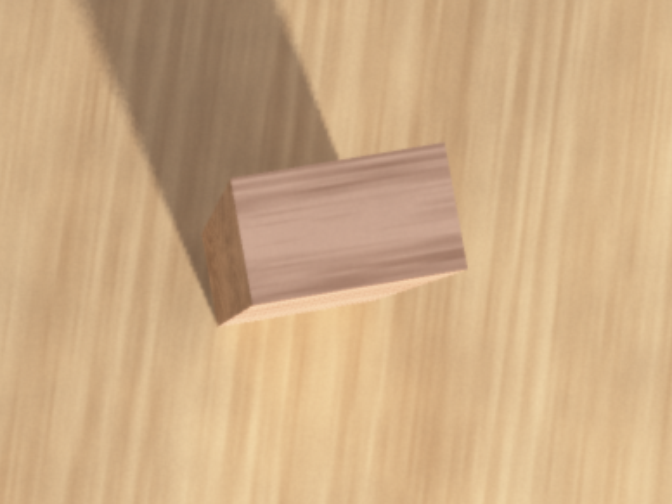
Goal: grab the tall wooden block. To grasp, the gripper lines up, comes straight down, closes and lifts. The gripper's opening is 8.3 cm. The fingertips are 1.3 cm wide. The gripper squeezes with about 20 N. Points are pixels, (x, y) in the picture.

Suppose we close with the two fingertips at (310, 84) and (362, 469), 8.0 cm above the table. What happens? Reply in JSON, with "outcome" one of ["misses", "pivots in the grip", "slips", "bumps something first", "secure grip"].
{"outcome": "secure grip"}
